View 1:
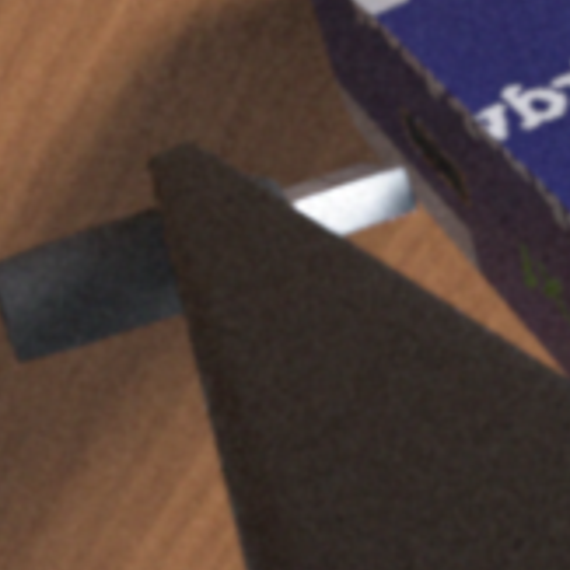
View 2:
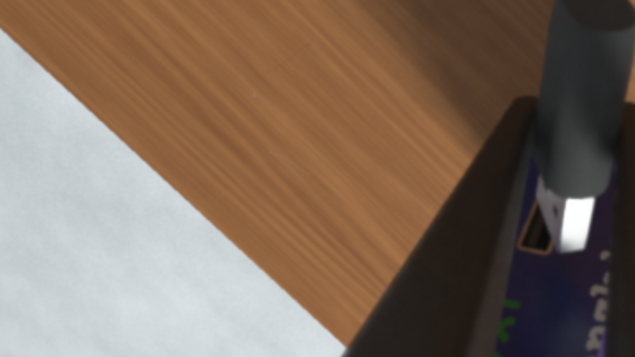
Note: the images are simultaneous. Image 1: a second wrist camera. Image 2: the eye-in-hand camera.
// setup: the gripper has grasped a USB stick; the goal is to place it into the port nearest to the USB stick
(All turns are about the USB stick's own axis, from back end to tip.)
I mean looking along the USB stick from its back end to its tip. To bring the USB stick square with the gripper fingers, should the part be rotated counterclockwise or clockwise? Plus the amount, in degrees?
Clockwise, 24.3°
